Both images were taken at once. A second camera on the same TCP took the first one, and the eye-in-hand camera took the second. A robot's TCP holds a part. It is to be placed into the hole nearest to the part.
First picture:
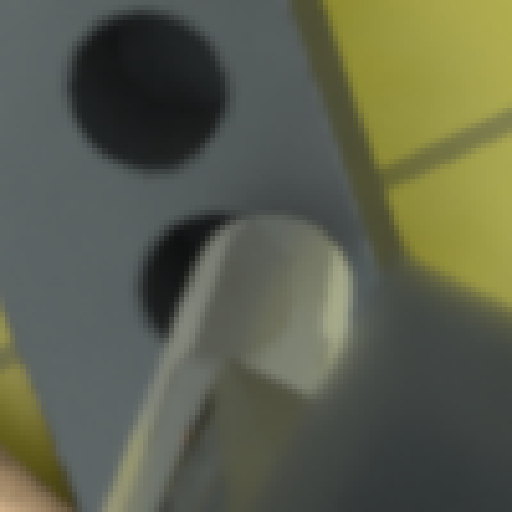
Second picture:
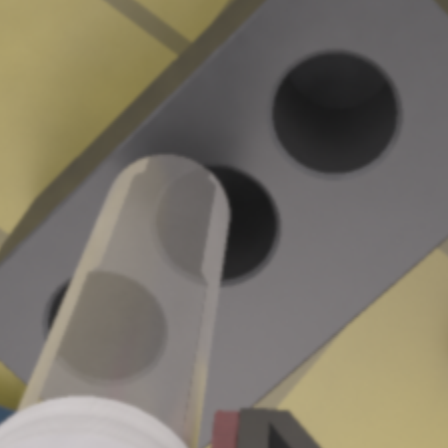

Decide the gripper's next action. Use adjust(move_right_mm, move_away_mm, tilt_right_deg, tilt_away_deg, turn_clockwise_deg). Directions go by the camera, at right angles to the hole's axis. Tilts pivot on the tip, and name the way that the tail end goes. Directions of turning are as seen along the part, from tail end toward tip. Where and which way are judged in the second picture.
adjust(6.3, 2.3, -3, 1, 0)
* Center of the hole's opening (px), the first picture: [217, 291]
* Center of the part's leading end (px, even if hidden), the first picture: [273, 285]
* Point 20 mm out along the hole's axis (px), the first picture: [194, 361]
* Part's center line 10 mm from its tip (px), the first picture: [264, 324]
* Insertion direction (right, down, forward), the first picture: [0.00, -0.27, 0.96]
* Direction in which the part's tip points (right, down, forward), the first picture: [0.02, -0.31, 0.95]
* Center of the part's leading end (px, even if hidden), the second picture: [167, 211]
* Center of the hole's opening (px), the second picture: [215, 226]
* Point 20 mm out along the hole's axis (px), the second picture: [196, 289]
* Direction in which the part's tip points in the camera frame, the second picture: [0.02, -0.31, 0.95]
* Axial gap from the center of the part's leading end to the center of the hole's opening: 6 mm
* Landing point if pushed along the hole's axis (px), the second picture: [175, 194]
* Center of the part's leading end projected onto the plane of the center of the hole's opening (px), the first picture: [278, 266]
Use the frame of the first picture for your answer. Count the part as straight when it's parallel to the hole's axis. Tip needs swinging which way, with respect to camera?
Away from the camera.
